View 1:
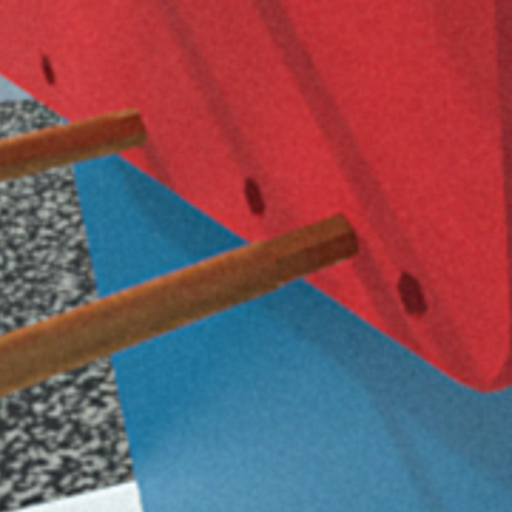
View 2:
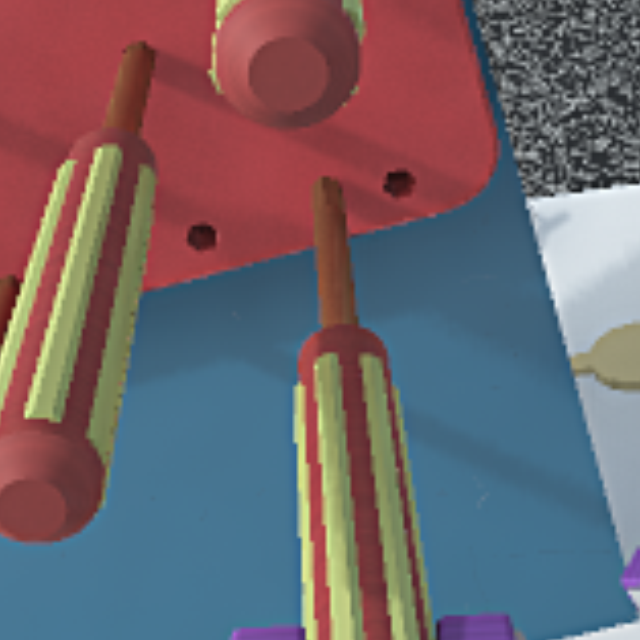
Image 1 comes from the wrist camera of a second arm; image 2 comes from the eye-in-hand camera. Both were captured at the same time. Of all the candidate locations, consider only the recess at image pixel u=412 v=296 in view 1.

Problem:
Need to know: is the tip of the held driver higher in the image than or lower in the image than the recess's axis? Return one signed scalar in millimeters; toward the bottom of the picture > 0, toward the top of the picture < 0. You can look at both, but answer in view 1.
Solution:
-8.4
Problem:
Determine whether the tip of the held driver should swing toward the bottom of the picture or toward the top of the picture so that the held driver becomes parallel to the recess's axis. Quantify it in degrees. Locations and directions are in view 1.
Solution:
3° down
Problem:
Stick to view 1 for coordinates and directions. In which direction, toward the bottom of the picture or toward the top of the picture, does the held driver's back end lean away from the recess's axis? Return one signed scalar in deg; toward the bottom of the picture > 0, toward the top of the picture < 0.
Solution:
3
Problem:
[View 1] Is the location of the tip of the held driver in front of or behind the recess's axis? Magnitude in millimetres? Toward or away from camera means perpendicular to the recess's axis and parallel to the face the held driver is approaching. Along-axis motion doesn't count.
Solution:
9.5 mm behind
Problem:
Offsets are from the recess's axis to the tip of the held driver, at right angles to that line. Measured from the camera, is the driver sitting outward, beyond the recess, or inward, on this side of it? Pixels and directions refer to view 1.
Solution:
Outward
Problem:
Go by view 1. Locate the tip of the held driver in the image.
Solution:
(347, 235)
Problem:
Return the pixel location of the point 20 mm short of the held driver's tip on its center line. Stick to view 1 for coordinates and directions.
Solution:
(181, 298)
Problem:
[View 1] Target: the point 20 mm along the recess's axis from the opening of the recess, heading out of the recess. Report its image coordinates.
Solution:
(239, 357)
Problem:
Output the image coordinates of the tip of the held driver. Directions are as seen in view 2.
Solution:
(326, 188)
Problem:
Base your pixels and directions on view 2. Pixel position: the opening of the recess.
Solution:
(399, 184)
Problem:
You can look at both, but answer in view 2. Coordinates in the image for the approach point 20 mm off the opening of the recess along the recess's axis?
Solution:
(409, 241)
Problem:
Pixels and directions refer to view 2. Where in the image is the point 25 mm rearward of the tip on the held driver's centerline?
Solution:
(334, 269)
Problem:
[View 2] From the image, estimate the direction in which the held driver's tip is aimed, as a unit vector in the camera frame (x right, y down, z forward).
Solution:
[-0.03, -0.35, 0.93]
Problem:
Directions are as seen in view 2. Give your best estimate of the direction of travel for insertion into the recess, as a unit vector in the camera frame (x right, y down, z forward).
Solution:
[-0.01, -0.31, 0.95]
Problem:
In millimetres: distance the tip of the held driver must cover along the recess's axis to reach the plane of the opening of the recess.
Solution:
0.3 mm
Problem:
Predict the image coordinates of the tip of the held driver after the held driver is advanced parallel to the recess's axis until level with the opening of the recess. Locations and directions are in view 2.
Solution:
(326, 187)
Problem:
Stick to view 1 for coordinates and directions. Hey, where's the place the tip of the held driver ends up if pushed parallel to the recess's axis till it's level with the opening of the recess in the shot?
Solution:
(349, 234)
